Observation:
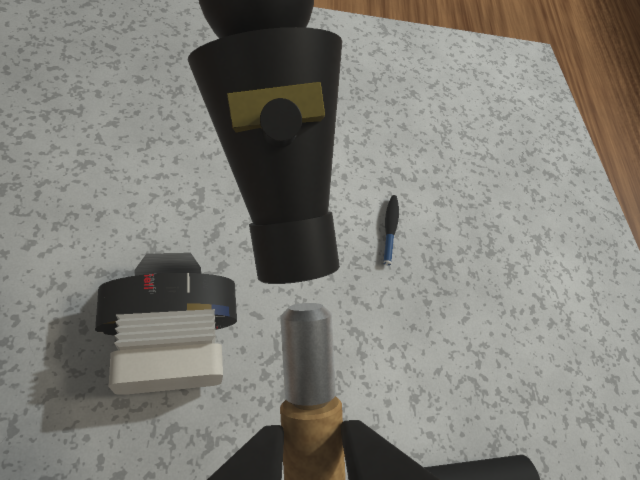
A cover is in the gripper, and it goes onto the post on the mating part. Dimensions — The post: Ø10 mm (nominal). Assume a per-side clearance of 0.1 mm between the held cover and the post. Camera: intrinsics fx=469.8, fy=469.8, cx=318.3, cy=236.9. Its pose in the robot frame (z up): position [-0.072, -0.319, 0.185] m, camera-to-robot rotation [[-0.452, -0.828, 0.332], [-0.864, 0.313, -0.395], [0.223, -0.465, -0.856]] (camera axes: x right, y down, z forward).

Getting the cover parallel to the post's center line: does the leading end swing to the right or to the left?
left
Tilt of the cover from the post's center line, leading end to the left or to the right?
right
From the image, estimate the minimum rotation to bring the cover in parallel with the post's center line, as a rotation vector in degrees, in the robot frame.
[3, 1, -5]
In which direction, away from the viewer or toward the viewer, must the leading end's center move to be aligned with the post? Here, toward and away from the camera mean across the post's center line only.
away
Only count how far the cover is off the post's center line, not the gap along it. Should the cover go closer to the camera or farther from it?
Farther
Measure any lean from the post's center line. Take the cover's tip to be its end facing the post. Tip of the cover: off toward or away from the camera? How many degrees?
Away, 3°
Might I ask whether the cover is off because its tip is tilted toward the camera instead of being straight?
No
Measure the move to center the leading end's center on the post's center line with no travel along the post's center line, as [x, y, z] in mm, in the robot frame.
[0.2, -1.4, -1.0]
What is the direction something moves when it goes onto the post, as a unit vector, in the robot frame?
[-0.82, 0.24, -0.52]
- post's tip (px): x=305, y=306
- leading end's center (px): x=299, y=273
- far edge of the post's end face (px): x=305, y=303
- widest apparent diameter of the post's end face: 35 px
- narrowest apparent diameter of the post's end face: 8 px
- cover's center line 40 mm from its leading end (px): x=266, y=56
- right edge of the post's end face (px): x=323, y=305
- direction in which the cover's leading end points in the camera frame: [0.14, 0.98, 0.13]
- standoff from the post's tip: 6.8 mm
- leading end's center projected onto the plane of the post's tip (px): x=300, y=308
